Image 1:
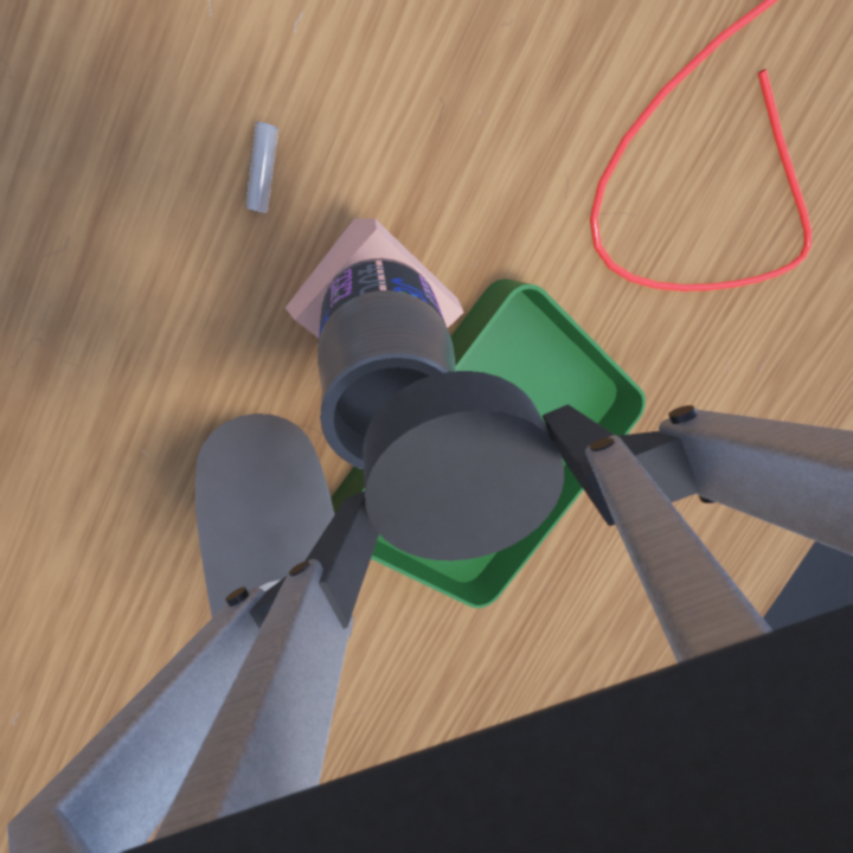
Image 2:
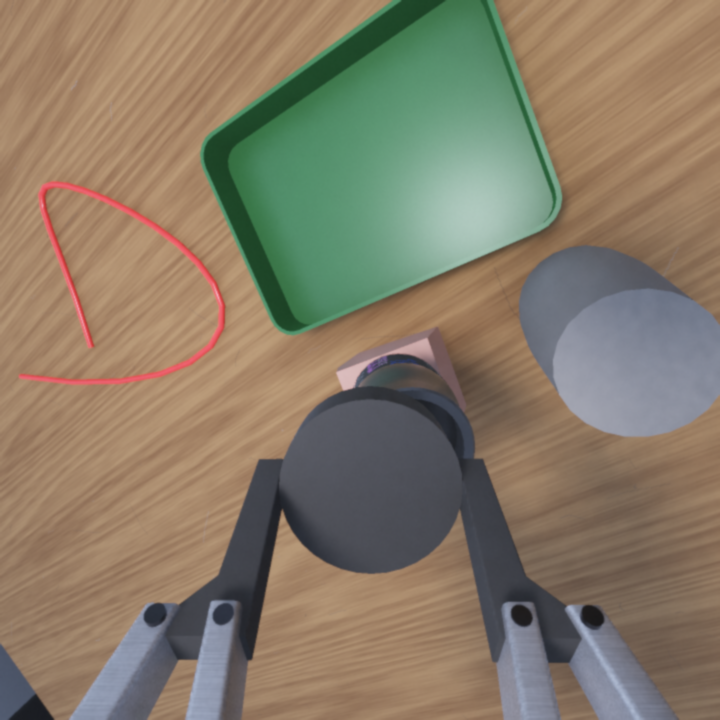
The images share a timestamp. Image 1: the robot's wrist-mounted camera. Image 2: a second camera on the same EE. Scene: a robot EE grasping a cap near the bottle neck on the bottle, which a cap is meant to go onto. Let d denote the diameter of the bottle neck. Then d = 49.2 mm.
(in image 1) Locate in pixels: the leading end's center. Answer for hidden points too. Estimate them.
(454, 449)

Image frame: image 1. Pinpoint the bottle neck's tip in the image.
(394, 420)

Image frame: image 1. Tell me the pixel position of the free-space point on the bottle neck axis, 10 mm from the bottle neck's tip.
(396, 438)

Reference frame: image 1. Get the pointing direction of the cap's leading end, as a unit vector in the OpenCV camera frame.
[-0.13, -0.58, 0.80]

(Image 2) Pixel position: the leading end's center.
(370, 464)

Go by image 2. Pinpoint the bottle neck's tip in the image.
(412, 449)

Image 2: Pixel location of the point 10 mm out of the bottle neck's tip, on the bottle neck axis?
(415, 458)

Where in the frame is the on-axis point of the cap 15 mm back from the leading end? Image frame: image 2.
(370, 482)

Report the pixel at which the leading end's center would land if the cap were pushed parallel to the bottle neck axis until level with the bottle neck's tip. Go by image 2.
(370, 442)

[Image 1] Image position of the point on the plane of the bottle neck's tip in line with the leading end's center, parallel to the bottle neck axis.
(442, 406)

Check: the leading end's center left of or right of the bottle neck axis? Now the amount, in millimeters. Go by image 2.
Left, 16 mm

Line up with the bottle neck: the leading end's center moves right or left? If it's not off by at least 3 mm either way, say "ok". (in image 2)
Right

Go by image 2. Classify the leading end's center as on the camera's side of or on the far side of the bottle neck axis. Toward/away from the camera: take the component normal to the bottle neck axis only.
Camera's side

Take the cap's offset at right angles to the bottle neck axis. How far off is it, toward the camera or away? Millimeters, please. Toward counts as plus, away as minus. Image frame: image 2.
+5 mm
